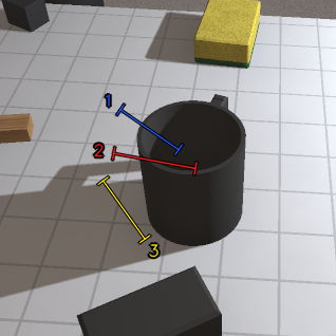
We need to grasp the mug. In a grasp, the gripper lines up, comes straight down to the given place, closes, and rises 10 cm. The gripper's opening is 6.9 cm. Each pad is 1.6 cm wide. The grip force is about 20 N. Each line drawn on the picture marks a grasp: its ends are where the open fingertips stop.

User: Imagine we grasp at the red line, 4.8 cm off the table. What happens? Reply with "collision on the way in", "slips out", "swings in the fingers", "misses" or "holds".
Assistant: holds
